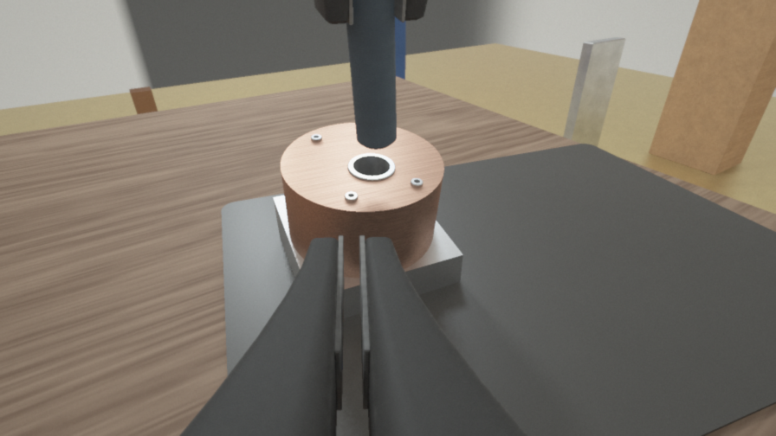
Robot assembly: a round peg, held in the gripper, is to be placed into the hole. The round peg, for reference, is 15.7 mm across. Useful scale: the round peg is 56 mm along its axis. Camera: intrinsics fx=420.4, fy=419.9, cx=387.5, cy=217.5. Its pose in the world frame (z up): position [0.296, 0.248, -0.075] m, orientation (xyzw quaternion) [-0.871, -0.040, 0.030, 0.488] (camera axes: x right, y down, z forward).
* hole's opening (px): (371, 165)
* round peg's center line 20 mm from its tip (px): (374, 92)
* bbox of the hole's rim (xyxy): [352, 155, 390, 176]
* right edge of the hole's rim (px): (390, 166)
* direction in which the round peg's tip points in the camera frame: [0.03, 0.75, 0.66]
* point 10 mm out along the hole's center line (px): (372, 145)
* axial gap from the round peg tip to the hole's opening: 15.4 mm
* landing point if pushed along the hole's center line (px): (375, 173)
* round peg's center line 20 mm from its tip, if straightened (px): (378, 92)
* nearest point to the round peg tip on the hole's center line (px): (372, 133)
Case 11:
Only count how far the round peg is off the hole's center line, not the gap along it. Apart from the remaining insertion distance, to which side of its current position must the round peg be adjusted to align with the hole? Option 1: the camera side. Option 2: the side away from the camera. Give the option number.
2
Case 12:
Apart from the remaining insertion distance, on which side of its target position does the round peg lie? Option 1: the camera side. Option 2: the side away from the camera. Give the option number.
1
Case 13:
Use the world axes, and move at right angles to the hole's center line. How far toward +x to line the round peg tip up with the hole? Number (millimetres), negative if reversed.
-2.4
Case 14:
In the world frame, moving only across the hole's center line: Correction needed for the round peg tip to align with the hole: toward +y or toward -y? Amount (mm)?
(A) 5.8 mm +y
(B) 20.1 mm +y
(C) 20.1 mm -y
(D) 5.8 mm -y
A
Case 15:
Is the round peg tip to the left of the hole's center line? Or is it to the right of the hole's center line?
right
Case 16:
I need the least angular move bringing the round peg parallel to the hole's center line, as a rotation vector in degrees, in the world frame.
[-2, 4, 1]
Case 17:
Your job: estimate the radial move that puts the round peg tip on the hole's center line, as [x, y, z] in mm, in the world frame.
[-2.4, 5.8, 1.0]
